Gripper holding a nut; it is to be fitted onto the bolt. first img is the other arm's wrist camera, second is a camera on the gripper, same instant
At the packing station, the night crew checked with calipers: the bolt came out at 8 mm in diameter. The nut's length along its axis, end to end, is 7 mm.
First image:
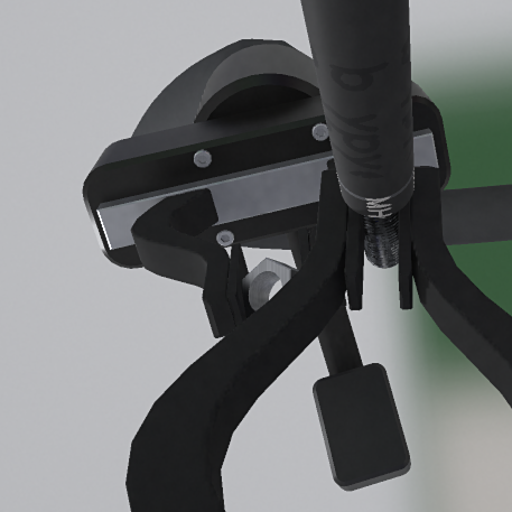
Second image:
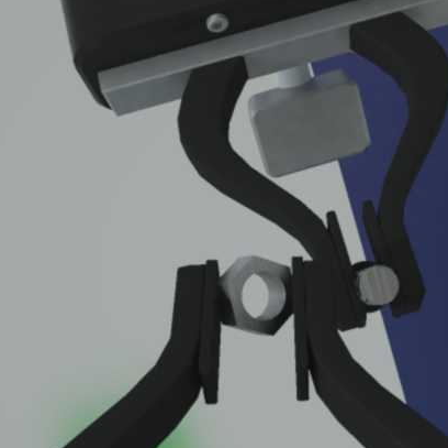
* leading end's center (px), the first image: (265, 291)
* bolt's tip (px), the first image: (385, 250)
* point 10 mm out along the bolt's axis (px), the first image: (387, 269)
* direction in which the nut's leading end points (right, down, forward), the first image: [-0.49, -0.29, -0.82]
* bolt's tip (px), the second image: (379, 285)
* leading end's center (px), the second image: (247, 296)
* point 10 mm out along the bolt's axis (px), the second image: (385, 284)
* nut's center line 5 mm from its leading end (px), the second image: (259, 295)
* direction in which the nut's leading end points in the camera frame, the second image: [-0.47, 0.03, 0.88]
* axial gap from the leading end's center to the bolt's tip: 9.2 mm
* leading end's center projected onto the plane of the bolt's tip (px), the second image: (250, 296)
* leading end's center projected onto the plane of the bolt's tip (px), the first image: (256, 275)
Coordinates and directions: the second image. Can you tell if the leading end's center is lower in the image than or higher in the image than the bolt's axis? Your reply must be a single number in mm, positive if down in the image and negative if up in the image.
2.2
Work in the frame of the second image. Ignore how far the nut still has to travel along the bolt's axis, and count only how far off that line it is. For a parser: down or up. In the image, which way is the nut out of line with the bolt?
down
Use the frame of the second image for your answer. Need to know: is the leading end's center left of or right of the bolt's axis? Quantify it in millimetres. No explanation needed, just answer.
left, 25.4 mm
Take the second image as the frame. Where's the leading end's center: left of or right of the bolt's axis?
left
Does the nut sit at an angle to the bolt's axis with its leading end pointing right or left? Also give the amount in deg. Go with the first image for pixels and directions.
left, 28.3°
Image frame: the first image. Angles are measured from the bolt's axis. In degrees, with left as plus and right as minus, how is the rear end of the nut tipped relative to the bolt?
-28.3°
